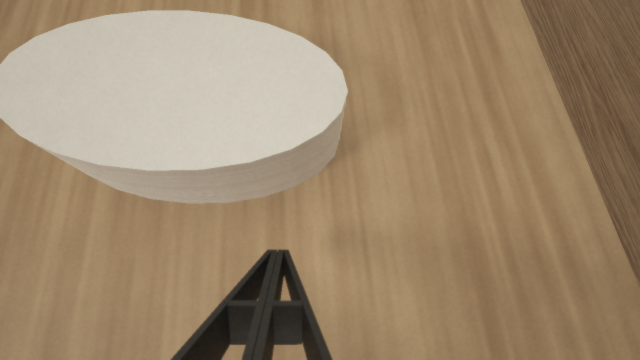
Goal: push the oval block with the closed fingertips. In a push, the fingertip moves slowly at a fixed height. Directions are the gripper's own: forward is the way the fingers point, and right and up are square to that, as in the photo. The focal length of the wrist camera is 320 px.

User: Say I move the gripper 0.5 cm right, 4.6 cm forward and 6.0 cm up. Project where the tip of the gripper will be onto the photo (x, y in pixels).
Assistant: [300, 62]

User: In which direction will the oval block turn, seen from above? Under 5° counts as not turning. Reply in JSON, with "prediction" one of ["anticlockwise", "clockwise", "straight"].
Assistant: {"prediction": "anticlockwise"}

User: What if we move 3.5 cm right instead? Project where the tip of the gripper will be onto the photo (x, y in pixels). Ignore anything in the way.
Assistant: [394, 261]

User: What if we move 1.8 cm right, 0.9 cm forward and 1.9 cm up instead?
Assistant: [338, 193]
